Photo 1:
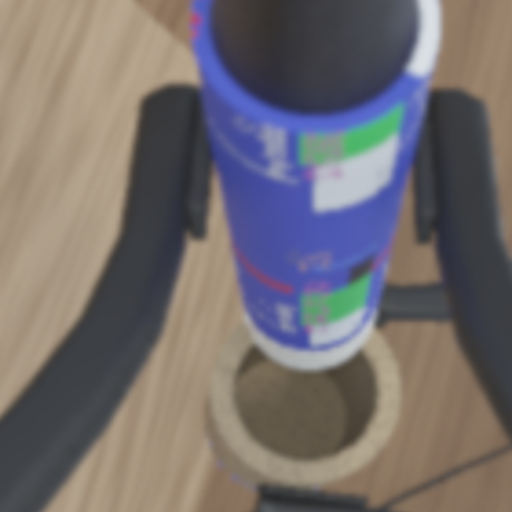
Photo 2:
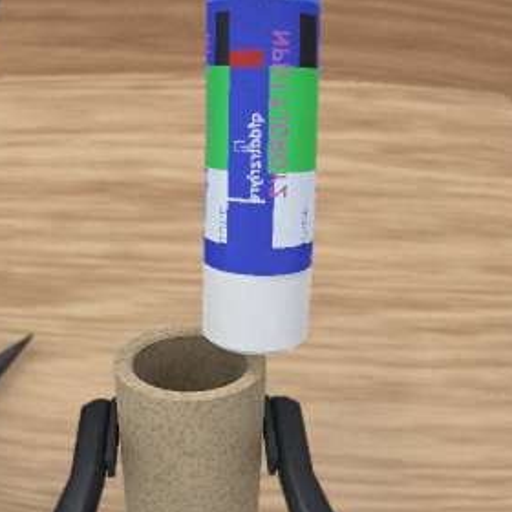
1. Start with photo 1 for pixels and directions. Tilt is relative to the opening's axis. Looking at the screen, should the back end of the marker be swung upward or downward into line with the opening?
downward

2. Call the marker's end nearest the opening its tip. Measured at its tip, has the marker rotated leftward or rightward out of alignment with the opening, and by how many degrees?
Rightward, 5°

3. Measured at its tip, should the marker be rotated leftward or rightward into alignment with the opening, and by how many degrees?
Leftward, 5°

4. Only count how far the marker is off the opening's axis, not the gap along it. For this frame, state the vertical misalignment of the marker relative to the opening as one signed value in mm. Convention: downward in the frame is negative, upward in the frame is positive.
+11 mm

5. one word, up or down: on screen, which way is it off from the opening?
up
